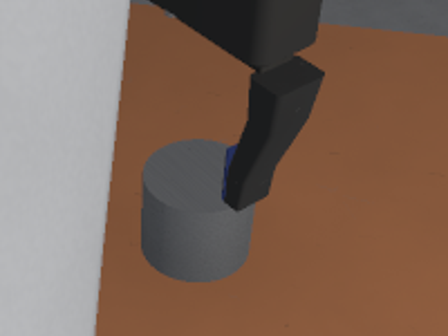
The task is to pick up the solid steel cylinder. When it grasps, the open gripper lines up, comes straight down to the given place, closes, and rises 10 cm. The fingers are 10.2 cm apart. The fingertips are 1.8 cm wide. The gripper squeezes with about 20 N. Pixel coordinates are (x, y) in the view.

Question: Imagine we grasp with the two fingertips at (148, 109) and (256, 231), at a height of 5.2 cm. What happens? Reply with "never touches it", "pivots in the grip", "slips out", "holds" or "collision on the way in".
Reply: never touches it
